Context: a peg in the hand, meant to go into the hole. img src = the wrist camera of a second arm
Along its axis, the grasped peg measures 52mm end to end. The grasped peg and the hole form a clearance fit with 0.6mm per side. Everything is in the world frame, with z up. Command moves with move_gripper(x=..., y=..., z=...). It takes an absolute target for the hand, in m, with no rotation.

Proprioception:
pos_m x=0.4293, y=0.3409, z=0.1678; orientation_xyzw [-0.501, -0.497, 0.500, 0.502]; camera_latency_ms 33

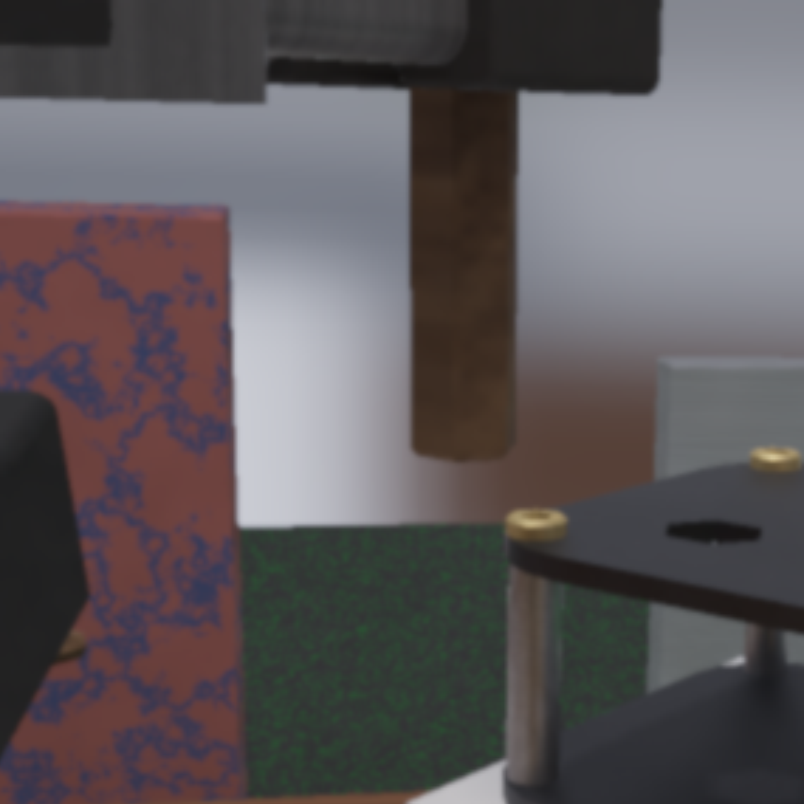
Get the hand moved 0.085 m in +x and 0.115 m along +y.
move_gripper(x=0.5143, y=0.4559, z=0.1678)
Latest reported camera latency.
33 ms
